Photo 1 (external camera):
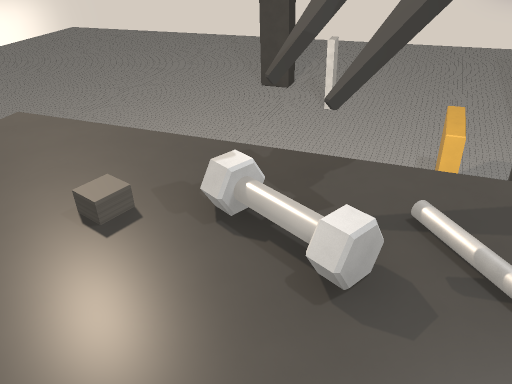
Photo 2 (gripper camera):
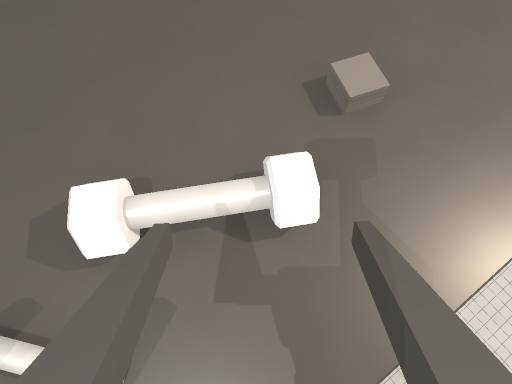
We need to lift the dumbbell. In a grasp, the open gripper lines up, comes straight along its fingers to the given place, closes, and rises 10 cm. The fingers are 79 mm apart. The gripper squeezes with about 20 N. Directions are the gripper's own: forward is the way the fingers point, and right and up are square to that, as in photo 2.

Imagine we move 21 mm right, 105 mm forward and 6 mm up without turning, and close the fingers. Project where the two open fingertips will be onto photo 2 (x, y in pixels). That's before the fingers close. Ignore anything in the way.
(234, 142) and (346, 140)

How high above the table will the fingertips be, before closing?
42 mm

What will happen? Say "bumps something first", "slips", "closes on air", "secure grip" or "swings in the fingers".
slips
